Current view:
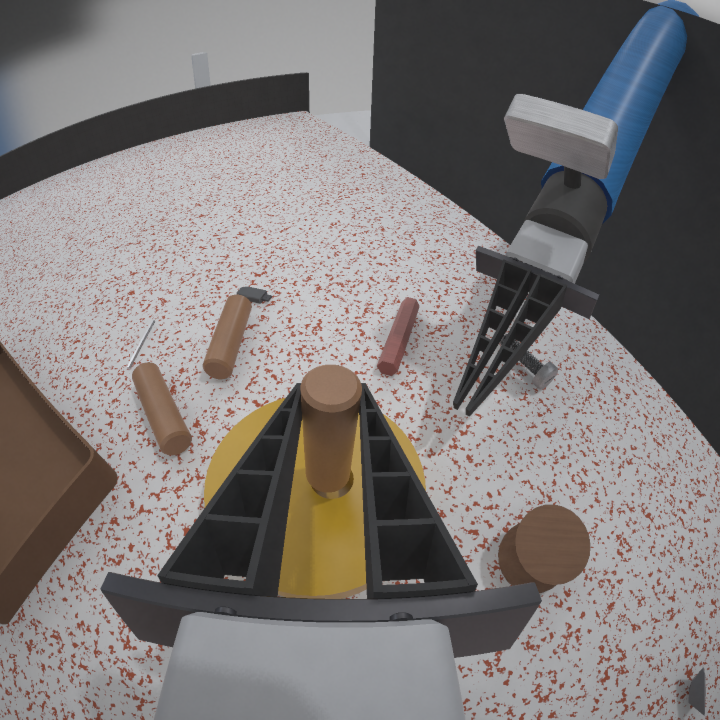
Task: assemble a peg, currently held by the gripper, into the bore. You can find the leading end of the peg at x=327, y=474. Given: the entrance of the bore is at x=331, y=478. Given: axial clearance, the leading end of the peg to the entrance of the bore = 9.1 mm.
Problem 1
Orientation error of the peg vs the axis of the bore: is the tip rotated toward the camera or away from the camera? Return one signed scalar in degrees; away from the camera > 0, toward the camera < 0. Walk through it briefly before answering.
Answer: If it were straight, the peg would be seen about 25° from end-on
It's seen about 26° from end-on
Its tail end leans 26 - 25 = 1° away from the camera, so its tip points toward the camera
=> -1
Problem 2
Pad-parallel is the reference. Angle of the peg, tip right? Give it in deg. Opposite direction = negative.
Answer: -3
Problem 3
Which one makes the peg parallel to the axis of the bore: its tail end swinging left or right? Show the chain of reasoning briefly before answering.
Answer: Tip at x=327, y=474
50 mm back along its center line: x=329, y=423
If it were straight, that would be at x=323, y=425
The difference has a component of 6.8 px right
At about 2.3 px/mm, that's 6.8 / 2.3 = 3.0 mm
Its tail end leans asin(3.0 / 50) = 3° that way, so its tip points left
=> left
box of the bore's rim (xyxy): [309, 459, 353, 498]
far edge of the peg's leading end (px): x=326, y=458
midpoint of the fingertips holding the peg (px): x=331, y=393
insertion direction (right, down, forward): [-0.03, 0.66, 0.75]
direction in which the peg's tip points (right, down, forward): [-0.08, 0.68, 0.73]
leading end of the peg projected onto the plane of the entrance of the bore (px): x=328, y=481
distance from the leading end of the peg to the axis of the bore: 2.3 mm
